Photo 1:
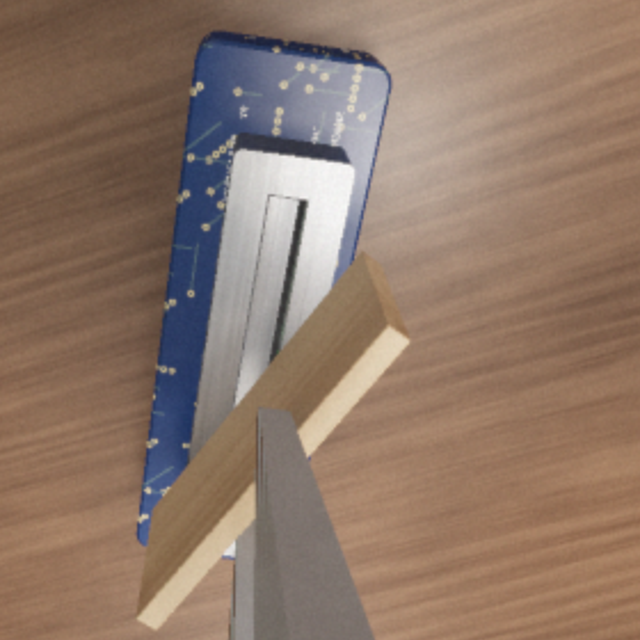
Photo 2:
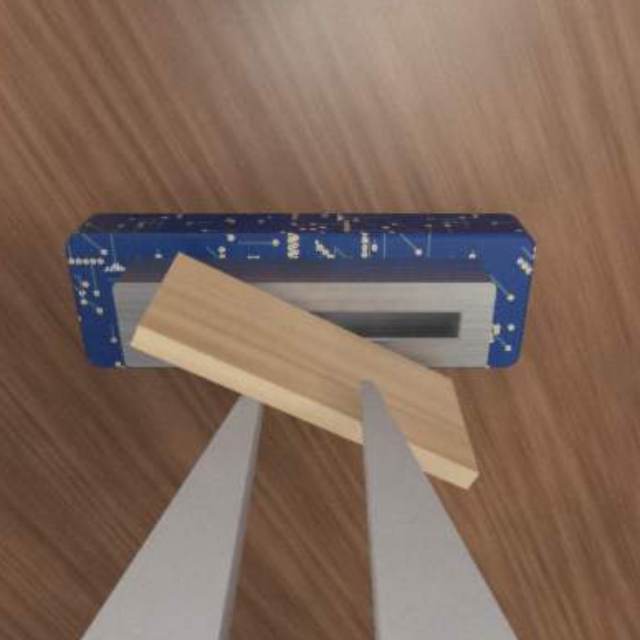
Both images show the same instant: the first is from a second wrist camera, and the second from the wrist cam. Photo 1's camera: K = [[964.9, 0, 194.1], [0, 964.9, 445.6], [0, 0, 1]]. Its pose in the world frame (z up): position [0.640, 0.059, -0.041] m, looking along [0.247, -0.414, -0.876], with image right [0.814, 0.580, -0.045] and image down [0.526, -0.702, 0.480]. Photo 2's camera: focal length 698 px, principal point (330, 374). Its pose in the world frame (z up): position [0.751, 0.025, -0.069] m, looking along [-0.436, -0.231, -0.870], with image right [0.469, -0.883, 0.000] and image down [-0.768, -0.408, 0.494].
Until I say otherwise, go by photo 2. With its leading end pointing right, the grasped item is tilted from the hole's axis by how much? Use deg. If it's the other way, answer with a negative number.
0
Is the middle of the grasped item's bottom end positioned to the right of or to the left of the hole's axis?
right
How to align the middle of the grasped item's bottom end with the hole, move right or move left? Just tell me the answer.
left
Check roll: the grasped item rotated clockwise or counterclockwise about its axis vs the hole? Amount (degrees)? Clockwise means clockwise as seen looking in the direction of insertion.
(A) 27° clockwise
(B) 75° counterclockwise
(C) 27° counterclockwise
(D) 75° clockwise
A
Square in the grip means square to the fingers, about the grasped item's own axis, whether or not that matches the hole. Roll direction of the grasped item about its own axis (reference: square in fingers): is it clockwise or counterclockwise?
clockwise
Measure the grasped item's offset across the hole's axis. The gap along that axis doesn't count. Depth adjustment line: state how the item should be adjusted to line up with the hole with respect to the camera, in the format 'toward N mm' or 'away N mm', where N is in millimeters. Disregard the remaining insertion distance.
away 1.0 mm
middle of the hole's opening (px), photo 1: (256, 377)
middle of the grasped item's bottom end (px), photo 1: (258, 395)
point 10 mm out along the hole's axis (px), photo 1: (256, 400)
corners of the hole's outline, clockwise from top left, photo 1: (270, 196), (306, 202), (244, 528), (214, 524)
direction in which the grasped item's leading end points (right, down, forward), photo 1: [0.04, -0.48, 0.88]
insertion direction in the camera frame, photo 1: [0.04, -0.48, 0.88]
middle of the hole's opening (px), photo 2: (305, 326)
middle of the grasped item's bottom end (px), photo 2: (317, 326)
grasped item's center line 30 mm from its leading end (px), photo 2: (314, 396)
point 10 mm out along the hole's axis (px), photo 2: (303, 346)
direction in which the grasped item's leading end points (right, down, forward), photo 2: [0.00, -0.49, 0.87]
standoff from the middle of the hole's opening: 1.7 mm
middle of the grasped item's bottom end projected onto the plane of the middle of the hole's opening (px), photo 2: (317, 322)
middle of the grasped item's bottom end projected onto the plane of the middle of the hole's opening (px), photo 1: (258, 391)
